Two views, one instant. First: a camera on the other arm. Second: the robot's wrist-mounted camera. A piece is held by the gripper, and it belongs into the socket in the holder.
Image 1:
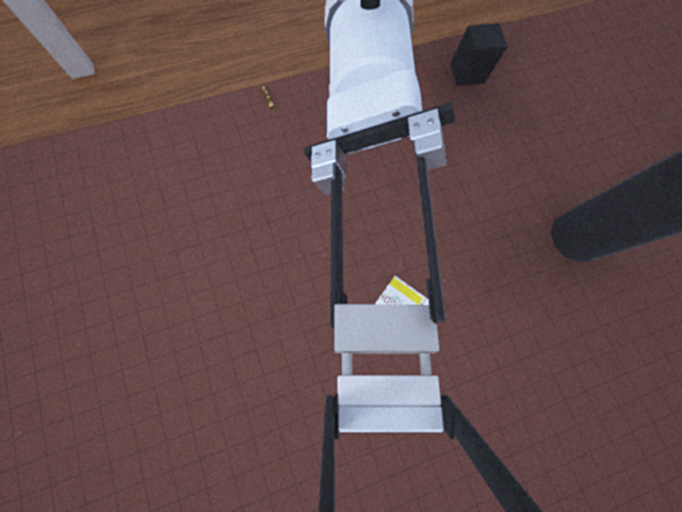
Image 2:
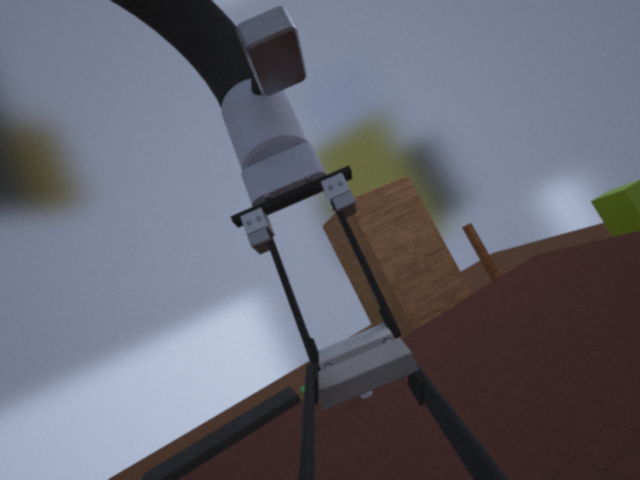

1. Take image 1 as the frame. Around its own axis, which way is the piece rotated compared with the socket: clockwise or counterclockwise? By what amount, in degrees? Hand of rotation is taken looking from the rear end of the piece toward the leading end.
0.0°
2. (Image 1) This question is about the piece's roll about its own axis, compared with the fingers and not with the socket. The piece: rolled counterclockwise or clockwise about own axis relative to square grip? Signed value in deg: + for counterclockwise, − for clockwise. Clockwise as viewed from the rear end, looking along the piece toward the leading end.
23.9
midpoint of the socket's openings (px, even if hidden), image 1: x=386, y=376
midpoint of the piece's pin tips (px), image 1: x=386, y=376
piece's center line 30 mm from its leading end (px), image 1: x=383, y=316
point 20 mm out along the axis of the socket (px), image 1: x=384, y=335
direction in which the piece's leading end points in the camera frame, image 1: [0.00, 0.92, -0.39]
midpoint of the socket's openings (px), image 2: x=358, y=355
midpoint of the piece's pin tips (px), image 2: x=358, y=355
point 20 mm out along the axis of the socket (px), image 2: x=363, y=369
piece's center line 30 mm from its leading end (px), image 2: x=365, y=377
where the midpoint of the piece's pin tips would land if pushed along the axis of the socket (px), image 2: x=358, y=355
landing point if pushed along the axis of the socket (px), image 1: x=386, y=376
